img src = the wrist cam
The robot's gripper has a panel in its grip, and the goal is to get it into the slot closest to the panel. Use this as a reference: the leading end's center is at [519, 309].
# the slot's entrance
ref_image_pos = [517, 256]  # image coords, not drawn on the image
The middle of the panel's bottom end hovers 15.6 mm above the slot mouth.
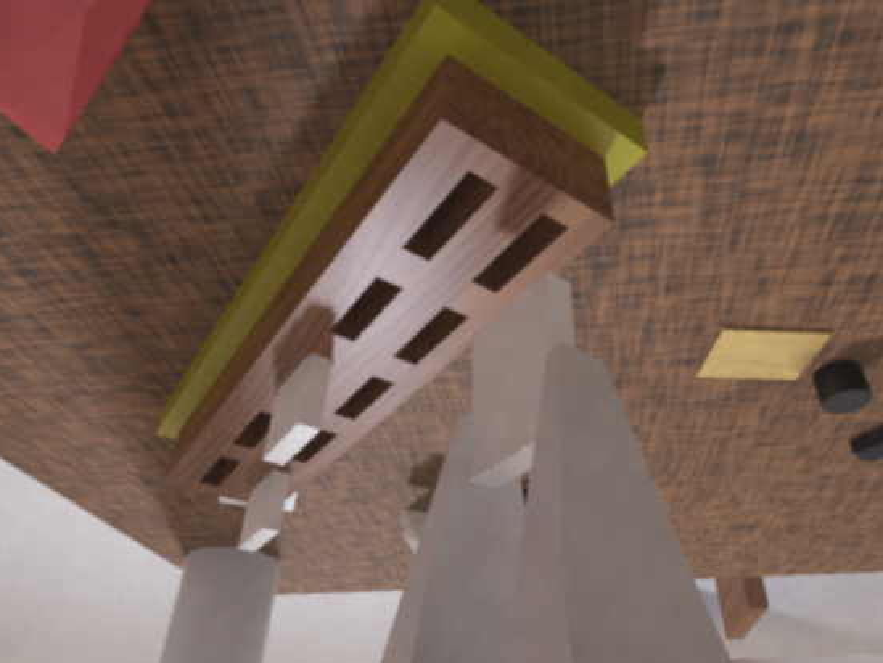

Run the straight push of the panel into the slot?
Yes. It's lined up and straight, so guide it straight in.
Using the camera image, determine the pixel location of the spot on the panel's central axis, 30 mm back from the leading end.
[522, 433]
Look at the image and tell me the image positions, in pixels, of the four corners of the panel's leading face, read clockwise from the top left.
[473, 333], [546, 270], [569, 282], [495, 342]
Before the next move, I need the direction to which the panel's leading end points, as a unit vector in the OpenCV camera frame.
[-0.01, -0.82, 0.58]
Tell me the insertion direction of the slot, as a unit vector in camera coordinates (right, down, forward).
[0.00, -0.82, 0.58]
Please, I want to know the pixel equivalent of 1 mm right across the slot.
4.4
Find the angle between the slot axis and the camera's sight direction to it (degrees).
46.4 degrees
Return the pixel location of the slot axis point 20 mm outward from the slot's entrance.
[519, 325]
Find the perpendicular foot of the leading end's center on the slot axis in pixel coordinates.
[519, 309]
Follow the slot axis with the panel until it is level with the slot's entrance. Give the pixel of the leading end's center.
[517, 256]
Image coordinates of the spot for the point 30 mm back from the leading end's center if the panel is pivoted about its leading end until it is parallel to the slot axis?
[522, 433]
